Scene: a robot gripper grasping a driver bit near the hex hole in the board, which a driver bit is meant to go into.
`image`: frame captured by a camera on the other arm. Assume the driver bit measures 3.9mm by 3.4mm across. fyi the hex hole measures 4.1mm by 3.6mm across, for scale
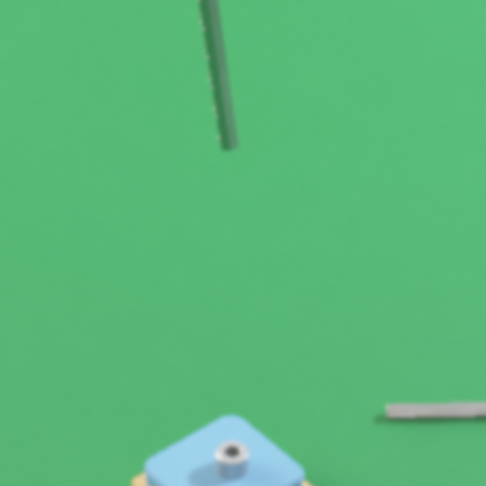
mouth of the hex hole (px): [232, 451]
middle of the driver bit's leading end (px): [229, 146]
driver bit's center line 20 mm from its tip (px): [215, 54]
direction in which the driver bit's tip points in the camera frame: [0.18, 0.71, 0.68]
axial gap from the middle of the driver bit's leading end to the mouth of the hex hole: 80.0 mm
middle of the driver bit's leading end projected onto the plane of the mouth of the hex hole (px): [228, 445]
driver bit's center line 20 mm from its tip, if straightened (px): [229, 50]
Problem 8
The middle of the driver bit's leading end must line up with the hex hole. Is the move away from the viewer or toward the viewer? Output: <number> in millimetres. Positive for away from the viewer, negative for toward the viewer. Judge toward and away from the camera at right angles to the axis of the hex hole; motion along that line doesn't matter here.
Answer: -2.1
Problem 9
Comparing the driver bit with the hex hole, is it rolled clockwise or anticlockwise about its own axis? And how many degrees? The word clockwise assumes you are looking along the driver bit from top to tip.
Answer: Unclear from this view: probably between 33° clockwise and 11° anticlockwise. I'd look again from closer, or from another side.
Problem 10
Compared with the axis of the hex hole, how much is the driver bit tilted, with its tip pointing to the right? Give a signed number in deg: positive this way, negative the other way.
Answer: 7
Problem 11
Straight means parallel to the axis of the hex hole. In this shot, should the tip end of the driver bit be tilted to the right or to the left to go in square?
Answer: It should be tilted to the left.
